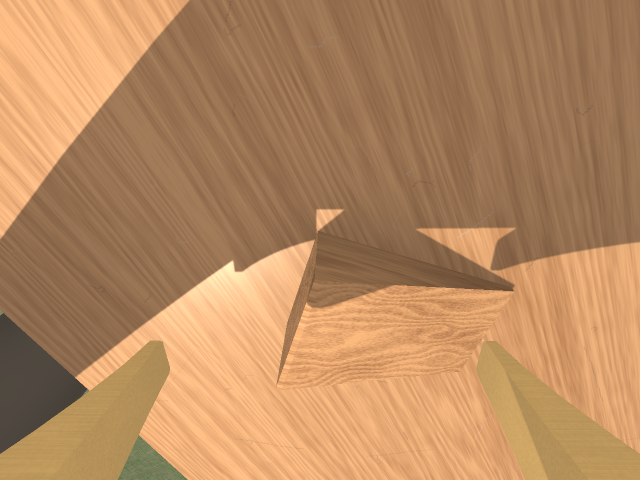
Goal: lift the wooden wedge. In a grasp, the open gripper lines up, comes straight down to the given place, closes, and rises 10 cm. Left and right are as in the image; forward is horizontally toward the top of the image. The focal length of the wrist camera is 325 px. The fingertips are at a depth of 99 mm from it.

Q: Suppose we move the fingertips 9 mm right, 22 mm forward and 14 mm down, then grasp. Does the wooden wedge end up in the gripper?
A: No.

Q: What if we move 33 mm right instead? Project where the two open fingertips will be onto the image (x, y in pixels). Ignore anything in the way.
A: (272, 356) and (590, 357)

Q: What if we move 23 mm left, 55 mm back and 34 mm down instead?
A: (173, 386) and (374, 387)

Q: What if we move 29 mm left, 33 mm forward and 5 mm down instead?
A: (46, 250) and (389, 247)
